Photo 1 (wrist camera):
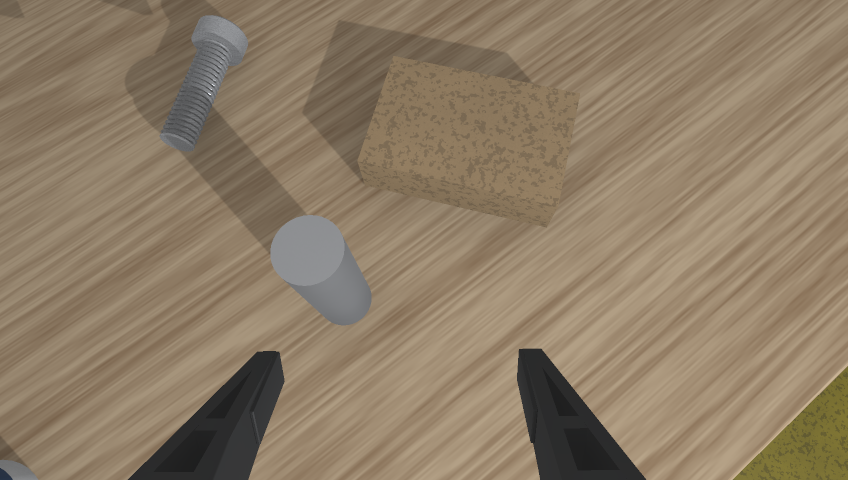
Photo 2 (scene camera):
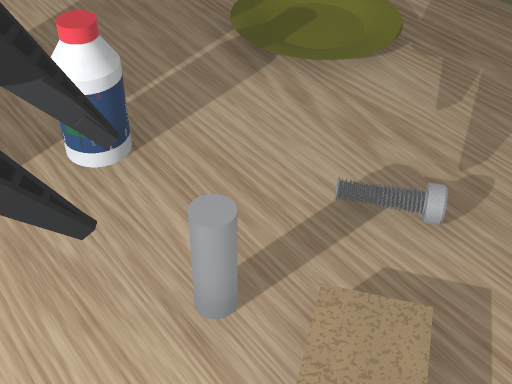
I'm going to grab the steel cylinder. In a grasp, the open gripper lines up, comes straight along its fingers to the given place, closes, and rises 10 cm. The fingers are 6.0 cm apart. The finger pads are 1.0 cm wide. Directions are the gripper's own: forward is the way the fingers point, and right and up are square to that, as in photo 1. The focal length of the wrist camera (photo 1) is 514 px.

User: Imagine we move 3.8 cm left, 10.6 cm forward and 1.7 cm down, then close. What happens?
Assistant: It's held firmly, and lifts cleanly.

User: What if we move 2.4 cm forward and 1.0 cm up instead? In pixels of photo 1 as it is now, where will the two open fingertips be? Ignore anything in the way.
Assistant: [298, 284] and [507, 281]

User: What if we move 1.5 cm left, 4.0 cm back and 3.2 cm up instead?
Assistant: [97, 369] and [472, 366]

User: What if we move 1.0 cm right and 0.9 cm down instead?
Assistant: [324, 393] and [554, 391]

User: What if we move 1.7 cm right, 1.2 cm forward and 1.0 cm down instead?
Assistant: [357, 366] and [569, 364]

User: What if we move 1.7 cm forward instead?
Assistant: [298, 326] and [508, 324]

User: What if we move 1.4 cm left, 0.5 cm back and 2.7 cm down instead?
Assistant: [239, 460] and [462, 459]

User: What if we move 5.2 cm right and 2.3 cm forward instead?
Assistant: [477, 314] and [684, 311]
